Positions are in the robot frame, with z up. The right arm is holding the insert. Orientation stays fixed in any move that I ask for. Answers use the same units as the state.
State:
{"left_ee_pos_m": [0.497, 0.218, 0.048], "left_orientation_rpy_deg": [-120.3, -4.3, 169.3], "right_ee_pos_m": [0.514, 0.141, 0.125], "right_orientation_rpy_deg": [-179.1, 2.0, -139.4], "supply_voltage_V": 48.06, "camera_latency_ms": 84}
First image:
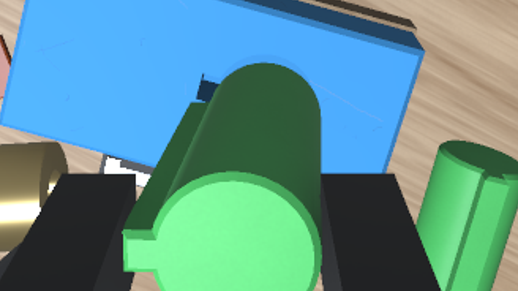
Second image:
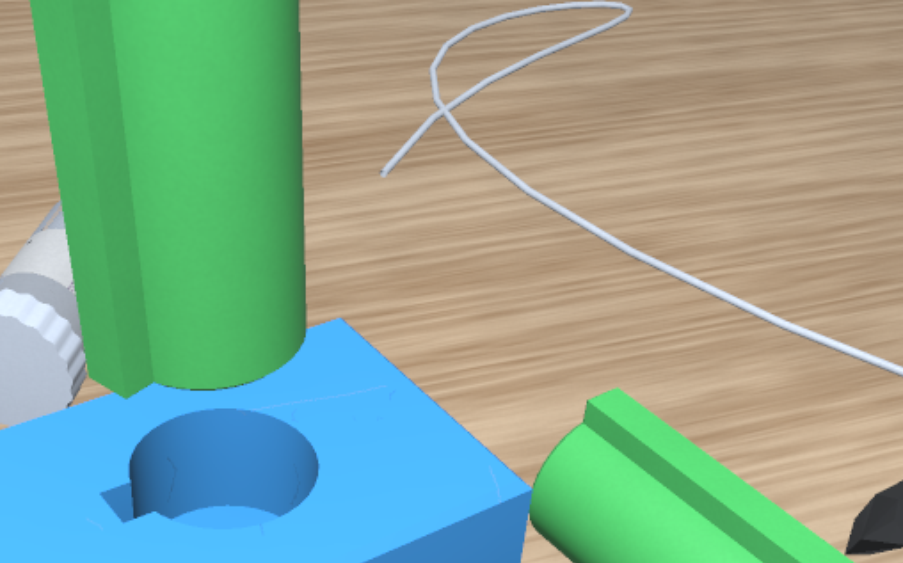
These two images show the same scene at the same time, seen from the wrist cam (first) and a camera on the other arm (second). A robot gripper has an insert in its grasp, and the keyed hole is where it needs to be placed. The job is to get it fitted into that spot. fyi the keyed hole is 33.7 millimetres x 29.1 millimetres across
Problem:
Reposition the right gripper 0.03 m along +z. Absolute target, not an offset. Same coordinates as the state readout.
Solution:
[0.514, 0.141, 0.155]
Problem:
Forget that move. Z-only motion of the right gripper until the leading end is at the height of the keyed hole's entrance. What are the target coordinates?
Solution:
[0.514, 0.141, 0.103]
